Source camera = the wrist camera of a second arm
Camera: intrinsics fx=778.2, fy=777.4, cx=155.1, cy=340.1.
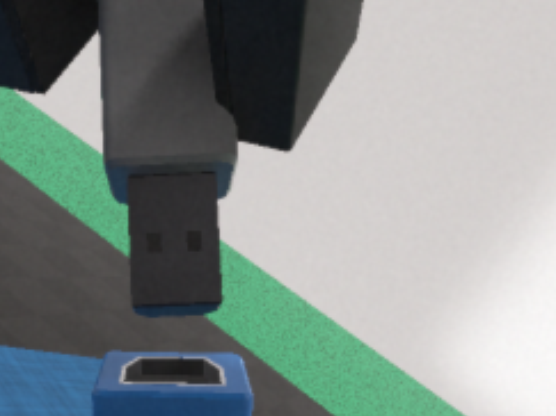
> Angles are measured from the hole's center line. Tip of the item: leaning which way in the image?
Right
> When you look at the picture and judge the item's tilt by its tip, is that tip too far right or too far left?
The tip is too far right.
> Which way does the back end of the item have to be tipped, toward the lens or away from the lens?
Toward the lens
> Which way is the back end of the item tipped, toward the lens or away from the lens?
Away from the lens
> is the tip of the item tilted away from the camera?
no
